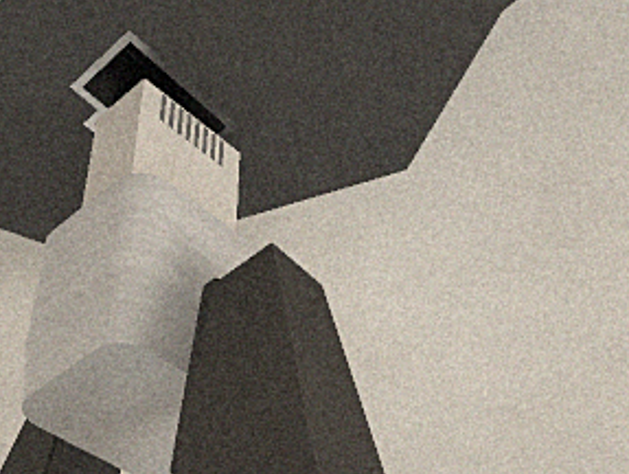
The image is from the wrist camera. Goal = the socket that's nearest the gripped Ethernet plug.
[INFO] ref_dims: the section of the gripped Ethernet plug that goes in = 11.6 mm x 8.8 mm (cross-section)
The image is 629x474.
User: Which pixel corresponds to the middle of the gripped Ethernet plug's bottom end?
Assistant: (169, 134)
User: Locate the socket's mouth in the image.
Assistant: (155, 106)
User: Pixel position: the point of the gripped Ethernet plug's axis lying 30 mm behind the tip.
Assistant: (142, 391)
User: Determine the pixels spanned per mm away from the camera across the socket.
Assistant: 9.2
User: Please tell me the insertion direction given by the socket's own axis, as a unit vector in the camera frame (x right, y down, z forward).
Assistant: [0.00, -0.71, 0.71]
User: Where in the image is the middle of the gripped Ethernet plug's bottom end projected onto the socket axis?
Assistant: (152, 120)
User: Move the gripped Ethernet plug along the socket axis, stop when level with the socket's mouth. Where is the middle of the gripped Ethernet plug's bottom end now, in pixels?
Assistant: (172, 121)
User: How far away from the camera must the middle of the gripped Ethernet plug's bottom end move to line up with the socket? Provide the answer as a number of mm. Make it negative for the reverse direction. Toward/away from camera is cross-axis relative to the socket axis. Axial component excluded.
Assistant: -1.0
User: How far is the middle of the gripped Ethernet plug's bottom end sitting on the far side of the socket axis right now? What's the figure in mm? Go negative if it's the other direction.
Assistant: +1.0
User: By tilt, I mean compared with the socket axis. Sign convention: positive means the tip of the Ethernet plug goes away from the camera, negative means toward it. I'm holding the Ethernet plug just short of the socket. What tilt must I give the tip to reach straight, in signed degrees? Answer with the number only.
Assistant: 6.0
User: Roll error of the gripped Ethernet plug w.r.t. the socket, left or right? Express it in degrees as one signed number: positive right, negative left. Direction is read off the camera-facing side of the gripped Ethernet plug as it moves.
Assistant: +0.6
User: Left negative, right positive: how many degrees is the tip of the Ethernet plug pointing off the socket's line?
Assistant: -3.6°
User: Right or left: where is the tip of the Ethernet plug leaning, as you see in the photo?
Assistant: left
